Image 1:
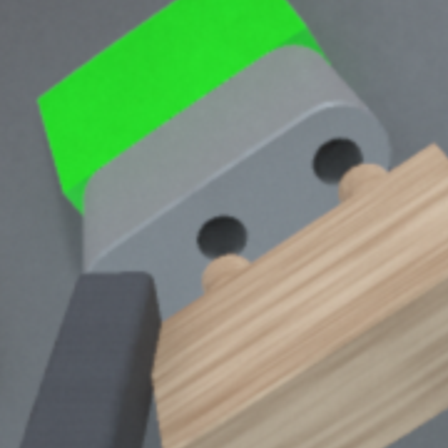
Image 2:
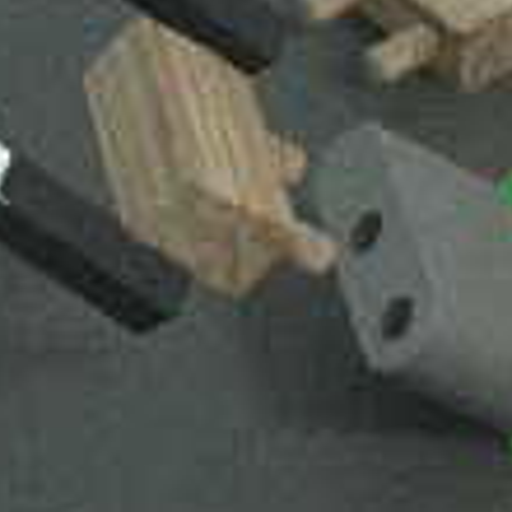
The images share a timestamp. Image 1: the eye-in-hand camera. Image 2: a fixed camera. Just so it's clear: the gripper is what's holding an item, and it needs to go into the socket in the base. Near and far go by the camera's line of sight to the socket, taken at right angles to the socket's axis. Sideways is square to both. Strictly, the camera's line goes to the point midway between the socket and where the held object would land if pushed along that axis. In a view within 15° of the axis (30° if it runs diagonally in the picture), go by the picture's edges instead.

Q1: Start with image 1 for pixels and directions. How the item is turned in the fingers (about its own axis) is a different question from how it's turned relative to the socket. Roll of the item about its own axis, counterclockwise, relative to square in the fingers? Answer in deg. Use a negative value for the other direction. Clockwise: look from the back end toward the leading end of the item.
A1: 29

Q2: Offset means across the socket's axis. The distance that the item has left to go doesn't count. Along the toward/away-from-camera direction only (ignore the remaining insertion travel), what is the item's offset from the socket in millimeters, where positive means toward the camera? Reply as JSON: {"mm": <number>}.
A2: {"mm": 5.6}
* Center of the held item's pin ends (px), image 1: (295, 233)
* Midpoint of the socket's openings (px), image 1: (279, 200)
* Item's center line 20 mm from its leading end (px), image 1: (329, 303)
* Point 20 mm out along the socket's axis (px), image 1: (305, 254)
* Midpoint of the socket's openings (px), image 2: (380, 275)
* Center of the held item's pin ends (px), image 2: (307, 212)
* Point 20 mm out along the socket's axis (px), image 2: (297, 235)
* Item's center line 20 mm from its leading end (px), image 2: (220, 170)
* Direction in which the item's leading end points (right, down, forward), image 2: [0.70, 0.34, 0.63]
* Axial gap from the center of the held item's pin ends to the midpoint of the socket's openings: 22.6 mm
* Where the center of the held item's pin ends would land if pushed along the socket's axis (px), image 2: (401, 258)
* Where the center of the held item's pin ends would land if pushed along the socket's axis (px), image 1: (267, 173)
